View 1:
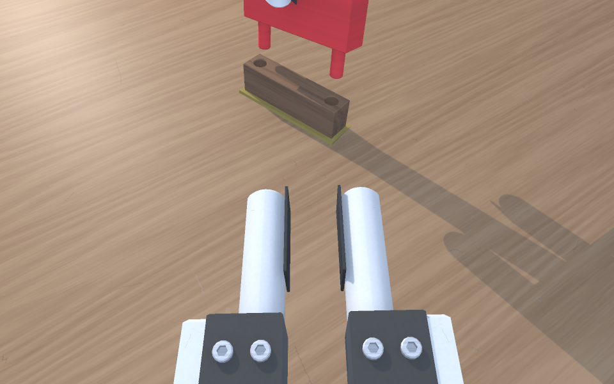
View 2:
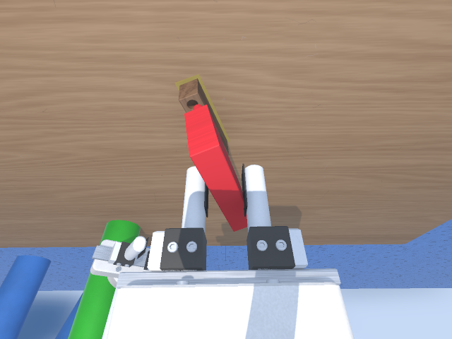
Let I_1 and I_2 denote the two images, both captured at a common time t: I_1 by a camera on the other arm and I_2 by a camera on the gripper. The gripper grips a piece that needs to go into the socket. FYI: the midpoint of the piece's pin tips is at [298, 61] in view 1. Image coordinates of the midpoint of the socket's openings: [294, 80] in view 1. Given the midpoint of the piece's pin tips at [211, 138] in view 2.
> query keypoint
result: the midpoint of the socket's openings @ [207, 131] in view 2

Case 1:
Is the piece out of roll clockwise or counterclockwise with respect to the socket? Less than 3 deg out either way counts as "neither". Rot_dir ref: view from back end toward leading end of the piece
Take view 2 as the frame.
neither
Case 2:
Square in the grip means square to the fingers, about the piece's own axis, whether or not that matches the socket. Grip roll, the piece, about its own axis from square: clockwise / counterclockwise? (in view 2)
counterclockwise
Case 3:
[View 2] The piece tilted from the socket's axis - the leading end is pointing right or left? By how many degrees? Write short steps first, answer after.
Leading end at [211, 138]
50 mm back along its center line: [226, 191]
If it were straight, that would be at [216, 201]
The difference has a component of 10.1 px right
At about 1.9 px/mm, that's 10.1 / 1.9 = 5.3 mm
Its back end leans asin(5.3 / 50) = 6° that way, so its leading end points left
Final answer: 6 deg left
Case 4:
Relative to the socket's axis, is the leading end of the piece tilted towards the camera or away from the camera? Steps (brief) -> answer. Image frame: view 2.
Leading end at [211, 138]
50 mm back along its center line: [226, 191]
If it were straight, that would be at [216, 201]
The difference has a component of 7.9 px towards the camera
At about 1.02 px/mm, that's 7.9 / 1.02 = 7.7 mm
Its back end leans asin(7.7 / 50) = 9° that way, so its leading end points away from the camera
Final answer: away
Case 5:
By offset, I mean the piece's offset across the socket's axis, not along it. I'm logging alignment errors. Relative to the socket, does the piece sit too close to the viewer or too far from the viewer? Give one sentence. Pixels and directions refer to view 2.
It sits too close to the viewer.
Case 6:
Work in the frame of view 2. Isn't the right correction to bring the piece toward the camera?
No
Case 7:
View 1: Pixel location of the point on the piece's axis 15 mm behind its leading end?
[300, 32]
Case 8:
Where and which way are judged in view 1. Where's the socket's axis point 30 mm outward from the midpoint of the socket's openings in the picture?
[297, 28]
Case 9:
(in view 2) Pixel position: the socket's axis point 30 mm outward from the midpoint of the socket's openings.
[209, 162]
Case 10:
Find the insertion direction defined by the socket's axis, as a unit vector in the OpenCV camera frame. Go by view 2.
[-0.08, -0.76, 0.64]
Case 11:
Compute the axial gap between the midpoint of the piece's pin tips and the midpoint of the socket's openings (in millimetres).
9.9
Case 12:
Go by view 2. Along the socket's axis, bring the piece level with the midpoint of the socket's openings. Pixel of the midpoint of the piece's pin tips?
[211, 129]
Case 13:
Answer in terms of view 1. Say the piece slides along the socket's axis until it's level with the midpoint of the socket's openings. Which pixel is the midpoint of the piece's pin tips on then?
[297, 77]
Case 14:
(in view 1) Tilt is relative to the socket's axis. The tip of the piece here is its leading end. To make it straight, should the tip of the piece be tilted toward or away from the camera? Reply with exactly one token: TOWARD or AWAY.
AWAY
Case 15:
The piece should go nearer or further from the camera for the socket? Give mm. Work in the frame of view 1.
Nearer, 3.1 mm.
